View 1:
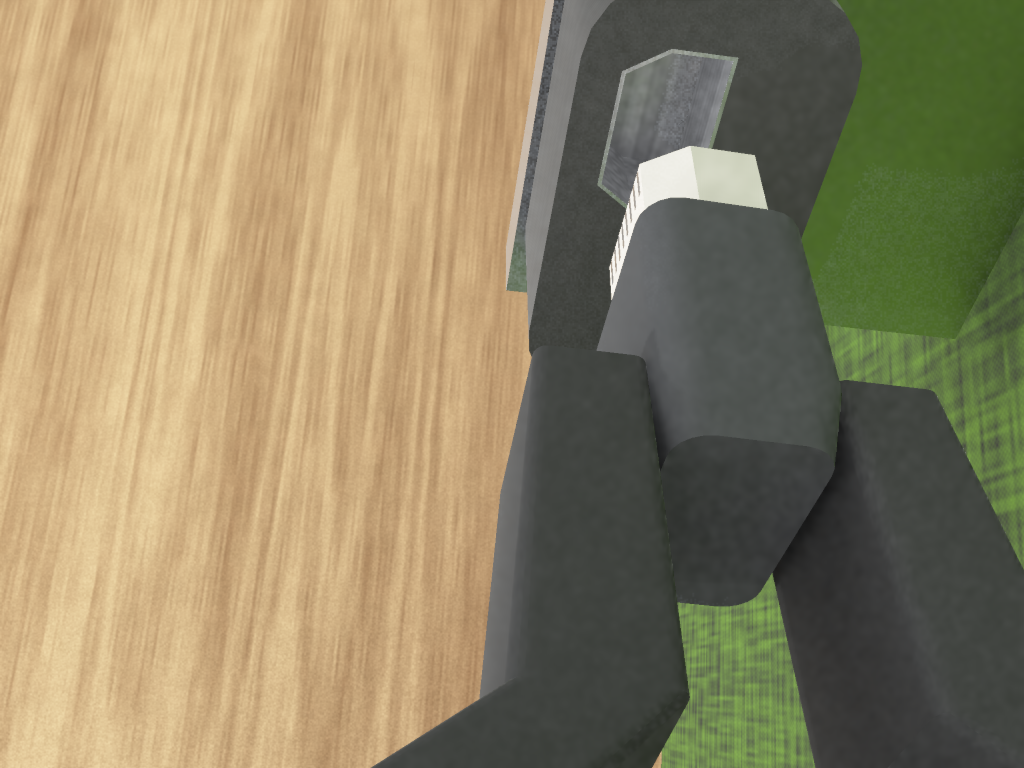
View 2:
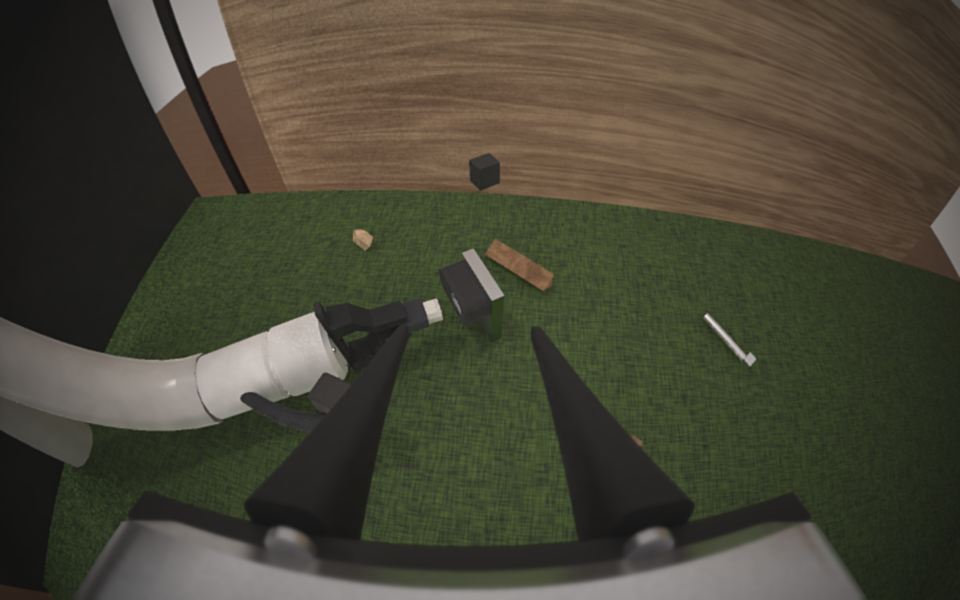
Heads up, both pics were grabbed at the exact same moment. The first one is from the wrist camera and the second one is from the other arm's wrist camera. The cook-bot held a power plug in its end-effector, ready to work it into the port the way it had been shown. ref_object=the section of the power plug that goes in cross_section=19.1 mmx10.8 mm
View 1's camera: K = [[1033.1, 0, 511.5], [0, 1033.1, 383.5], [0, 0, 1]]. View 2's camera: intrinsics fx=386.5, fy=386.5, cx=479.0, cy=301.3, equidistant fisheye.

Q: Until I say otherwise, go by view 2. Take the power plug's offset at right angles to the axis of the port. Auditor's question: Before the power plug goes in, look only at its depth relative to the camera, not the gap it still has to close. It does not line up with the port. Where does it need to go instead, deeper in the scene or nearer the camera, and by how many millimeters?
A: Nearer the camera, 1.0 mm
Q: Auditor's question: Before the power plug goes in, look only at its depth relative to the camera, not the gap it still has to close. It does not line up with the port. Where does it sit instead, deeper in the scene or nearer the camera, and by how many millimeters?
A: Deeper in the scene, 1.0 mm
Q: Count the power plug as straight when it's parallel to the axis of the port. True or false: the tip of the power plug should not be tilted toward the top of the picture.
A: False
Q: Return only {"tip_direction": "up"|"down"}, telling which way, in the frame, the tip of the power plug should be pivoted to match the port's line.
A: {"tip_direction": "up"}
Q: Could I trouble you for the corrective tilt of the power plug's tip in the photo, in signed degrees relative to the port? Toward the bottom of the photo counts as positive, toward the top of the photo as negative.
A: -6°
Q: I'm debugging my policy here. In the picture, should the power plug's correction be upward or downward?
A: Downward
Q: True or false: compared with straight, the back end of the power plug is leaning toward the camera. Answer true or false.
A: false
